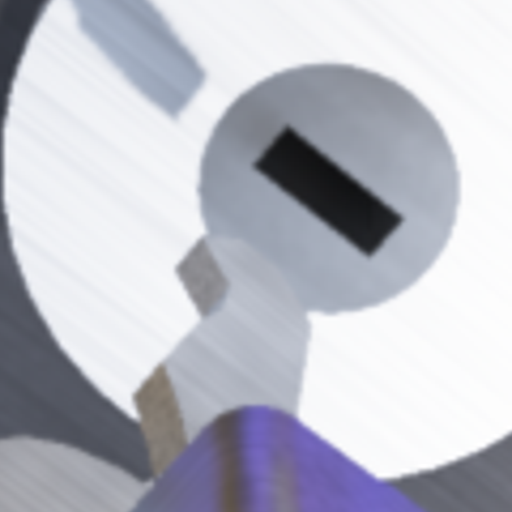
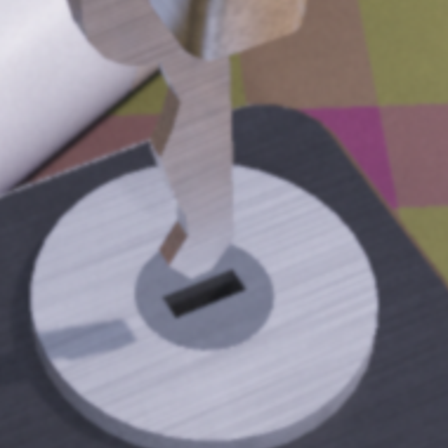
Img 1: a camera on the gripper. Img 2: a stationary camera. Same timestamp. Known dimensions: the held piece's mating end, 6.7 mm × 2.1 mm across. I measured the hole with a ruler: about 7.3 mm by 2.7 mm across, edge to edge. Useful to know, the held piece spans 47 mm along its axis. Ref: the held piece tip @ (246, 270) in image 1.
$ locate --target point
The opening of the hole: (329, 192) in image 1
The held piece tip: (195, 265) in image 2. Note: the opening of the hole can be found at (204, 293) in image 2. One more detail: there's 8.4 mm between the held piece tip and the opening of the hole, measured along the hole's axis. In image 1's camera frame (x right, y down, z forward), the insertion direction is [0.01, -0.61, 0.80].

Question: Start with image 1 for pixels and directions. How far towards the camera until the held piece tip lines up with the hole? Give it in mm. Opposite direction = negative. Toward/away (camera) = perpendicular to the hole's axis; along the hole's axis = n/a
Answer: 0.6
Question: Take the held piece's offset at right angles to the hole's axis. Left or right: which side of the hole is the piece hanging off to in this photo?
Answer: left
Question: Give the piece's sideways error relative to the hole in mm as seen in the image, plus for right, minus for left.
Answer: -3.6 mm
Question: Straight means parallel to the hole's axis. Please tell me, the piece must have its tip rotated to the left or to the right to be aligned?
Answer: To the left.
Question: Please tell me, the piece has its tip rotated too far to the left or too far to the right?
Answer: Too far to the right.
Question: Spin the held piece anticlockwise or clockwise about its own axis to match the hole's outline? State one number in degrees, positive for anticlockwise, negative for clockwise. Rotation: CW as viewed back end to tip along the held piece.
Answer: 0
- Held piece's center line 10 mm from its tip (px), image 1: (226, 355)
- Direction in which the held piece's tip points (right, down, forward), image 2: [0.04, 0.73, 0.69]
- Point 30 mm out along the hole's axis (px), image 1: (315, 496)
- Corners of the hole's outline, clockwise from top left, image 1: (287, 123), (405, 218), (369, 258), (251, 166)
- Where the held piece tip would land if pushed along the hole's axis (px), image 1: (253, 197)
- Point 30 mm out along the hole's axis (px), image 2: (219, 66)
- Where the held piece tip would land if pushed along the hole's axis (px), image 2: (191, 324)
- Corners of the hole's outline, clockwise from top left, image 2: (161, 297), (232, 268), (247, 290), (175, 319)
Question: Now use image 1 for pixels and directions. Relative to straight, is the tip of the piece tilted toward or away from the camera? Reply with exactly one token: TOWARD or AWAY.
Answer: AWAY
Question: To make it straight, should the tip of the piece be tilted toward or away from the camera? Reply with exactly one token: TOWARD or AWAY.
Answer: TOWARD
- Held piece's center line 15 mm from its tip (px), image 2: (190, 153)
